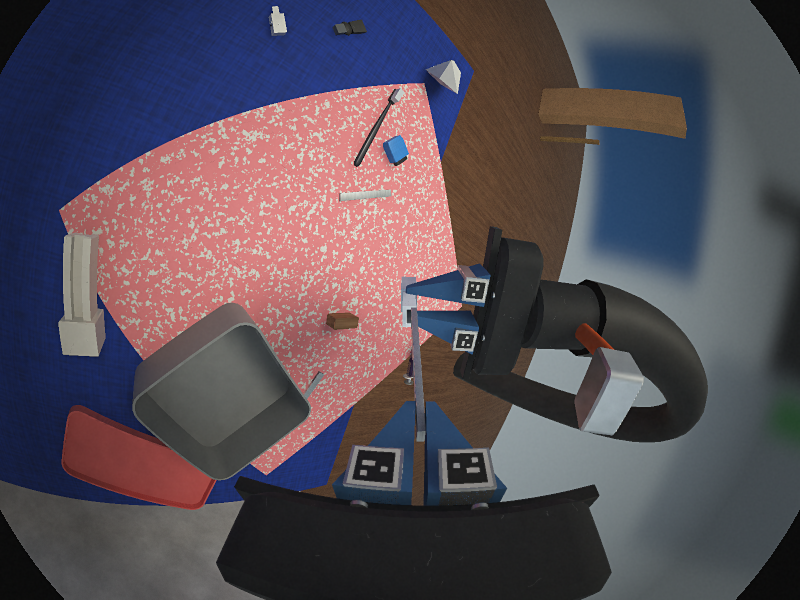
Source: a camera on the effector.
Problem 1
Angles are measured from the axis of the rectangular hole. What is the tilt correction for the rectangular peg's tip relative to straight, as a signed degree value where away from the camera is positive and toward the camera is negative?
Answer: +14°
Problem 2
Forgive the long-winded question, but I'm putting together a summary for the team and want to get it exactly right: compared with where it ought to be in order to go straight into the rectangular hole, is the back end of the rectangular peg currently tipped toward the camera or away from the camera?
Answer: Away
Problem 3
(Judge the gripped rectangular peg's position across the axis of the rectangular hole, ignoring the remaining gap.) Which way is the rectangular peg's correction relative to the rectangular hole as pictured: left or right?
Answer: Left
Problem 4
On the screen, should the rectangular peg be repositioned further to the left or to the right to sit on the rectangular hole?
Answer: It should be repositioned further to the left.
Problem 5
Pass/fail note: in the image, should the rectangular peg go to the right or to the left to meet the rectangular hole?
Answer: To the left
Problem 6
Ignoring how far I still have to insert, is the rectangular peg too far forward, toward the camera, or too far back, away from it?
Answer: It's too far forward.
